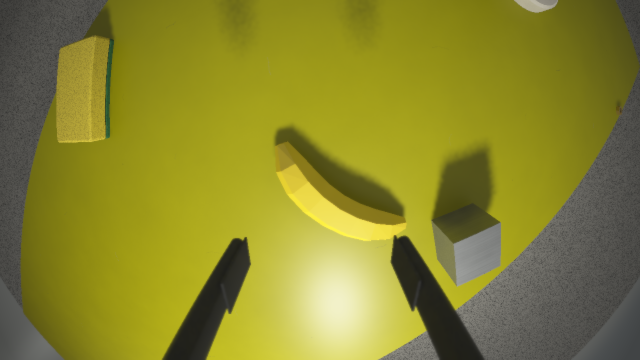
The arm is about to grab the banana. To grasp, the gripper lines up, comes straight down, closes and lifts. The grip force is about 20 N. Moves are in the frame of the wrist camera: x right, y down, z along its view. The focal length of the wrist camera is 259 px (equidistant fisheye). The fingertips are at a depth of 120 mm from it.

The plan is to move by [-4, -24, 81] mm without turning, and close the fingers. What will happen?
It's held firmly, and lifts cleanly.
